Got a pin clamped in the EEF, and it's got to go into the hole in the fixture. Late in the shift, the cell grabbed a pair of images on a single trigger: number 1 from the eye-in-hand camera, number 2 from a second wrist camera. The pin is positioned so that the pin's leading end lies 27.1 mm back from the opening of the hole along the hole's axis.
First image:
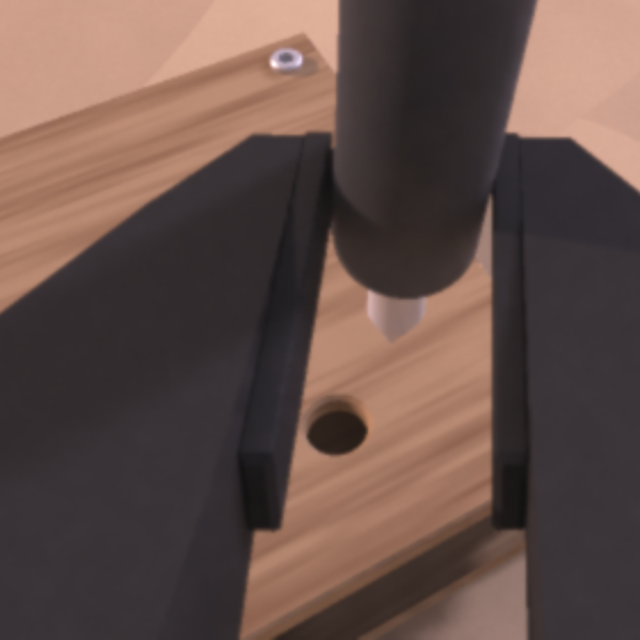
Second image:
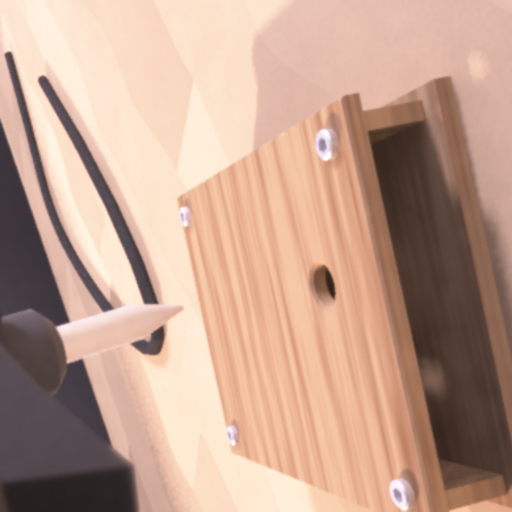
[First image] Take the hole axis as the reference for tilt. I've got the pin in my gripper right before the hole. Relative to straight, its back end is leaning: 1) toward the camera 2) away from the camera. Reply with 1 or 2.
1
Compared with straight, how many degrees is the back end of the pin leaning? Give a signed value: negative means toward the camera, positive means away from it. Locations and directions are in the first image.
-13°
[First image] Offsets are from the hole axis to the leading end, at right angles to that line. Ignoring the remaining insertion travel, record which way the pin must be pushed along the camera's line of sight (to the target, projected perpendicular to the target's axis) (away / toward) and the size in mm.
Away, 7.5 mm
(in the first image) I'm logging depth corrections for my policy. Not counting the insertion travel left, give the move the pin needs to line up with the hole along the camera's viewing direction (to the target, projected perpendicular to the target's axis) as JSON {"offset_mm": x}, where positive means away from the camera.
{"offset_mm": 7.5}
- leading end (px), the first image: (391, 339)
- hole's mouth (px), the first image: (337, 425)
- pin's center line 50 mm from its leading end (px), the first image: (431, 42)
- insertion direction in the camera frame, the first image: [-0.08, 0.71, 0.70]
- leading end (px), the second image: (182, 307)
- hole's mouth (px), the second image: (322, 286)
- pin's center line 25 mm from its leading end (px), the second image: (27, 355)
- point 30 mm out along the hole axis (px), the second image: (149, 324)
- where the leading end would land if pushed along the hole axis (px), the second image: (349, 270)
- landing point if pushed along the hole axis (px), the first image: (390, 482)
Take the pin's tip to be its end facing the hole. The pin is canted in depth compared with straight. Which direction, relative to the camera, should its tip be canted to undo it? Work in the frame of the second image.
Toward the camera
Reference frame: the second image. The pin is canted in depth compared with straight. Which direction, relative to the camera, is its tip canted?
Away from the camera
